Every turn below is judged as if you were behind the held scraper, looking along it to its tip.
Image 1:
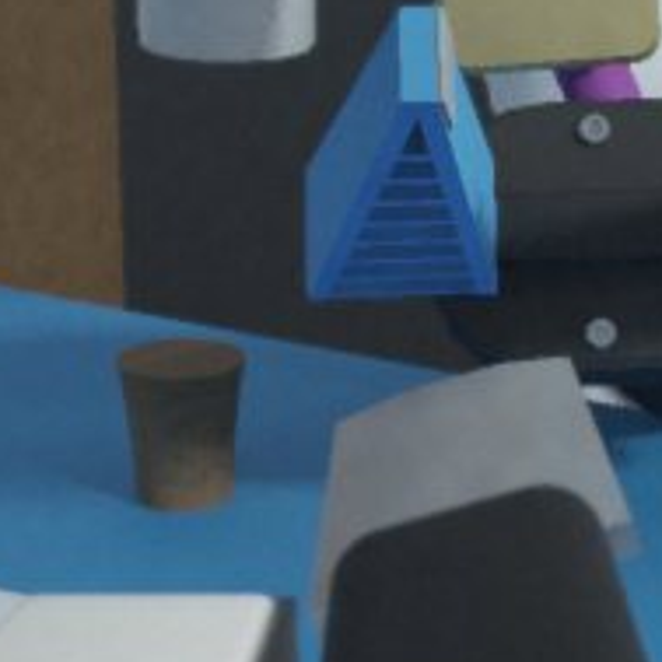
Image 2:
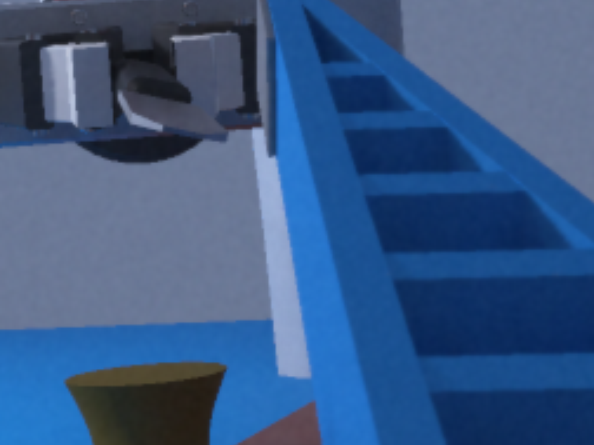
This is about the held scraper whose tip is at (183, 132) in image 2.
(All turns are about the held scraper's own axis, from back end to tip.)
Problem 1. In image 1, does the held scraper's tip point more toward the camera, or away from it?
away

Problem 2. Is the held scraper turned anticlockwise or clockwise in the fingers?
anticlockwise

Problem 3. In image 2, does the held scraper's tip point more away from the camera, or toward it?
toward
